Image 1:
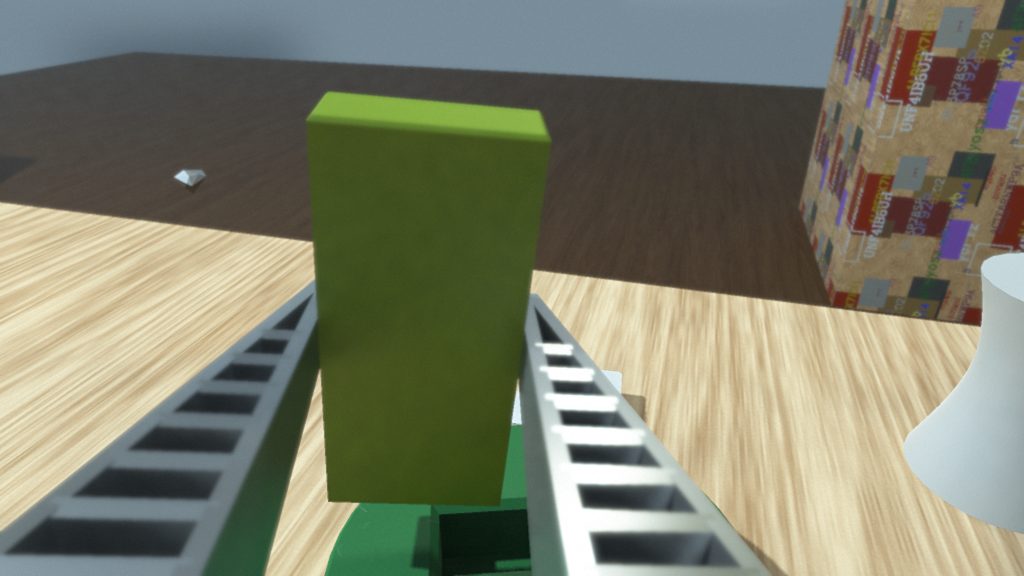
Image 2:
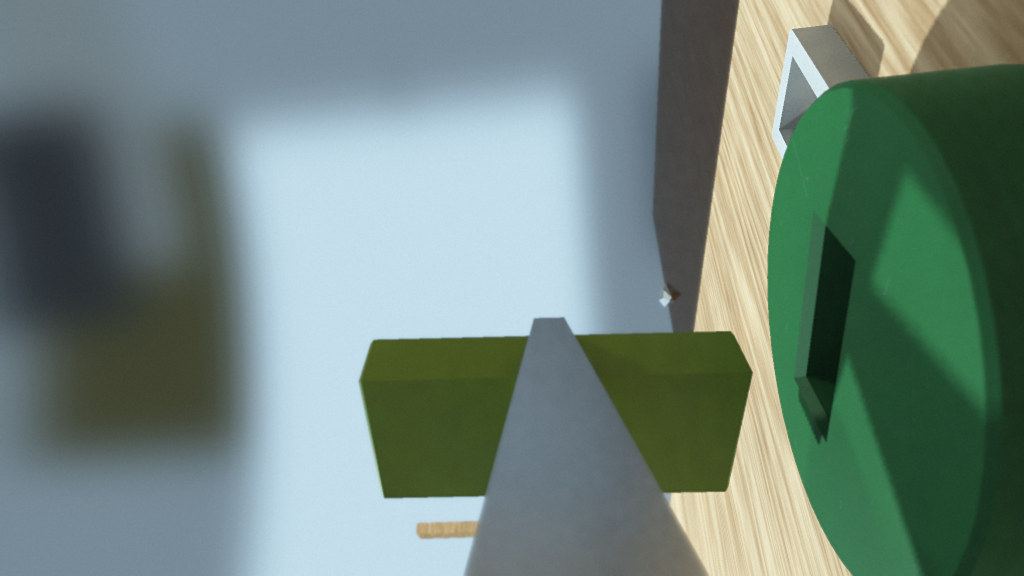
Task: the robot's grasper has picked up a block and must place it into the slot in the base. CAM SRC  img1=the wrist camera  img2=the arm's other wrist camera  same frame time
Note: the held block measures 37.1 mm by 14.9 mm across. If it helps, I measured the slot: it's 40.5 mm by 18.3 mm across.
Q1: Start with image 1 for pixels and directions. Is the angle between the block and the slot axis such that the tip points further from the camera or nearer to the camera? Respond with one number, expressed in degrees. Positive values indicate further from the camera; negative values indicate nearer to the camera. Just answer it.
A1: 4
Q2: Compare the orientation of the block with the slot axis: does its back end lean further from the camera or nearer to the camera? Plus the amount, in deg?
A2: Nearer, 4°
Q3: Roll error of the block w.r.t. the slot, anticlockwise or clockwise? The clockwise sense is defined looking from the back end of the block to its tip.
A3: Clockwise
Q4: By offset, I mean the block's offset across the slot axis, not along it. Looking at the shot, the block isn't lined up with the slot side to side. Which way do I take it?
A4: Right
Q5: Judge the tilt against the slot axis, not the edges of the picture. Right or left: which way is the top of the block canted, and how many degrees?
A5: Right, 5 degrees
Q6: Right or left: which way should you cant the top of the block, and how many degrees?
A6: Left, 5 degrees
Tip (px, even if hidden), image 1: [417, 480]
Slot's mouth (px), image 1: [522, 532]
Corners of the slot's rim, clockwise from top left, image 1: [438, 508], [597, 498], [614, 558], [437, 570]
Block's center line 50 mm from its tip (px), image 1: [425, 293]
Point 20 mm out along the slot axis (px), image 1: [524, 469]
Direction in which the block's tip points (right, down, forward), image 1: [-0.11, 0.85, 0.51]
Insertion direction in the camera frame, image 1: [-0.01, 0.89, 0.46]
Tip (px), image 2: [731, 413]
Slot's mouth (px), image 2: [820, 328]
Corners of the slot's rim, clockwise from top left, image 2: [815, 223], [849, 265], [824, 429], [797, 376]
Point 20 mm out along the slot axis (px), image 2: [723, 334]
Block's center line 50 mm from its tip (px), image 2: [519, 417]
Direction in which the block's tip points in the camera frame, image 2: [1.00, -0.02, -0.02]
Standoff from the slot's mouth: 17 mm
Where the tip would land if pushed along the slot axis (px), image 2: [805, 409]
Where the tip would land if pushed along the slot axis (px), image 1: [421, 532]
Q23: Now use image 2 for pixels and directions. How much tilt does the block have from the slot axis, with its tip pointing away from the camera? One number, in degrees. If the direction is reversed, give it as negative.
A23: 6
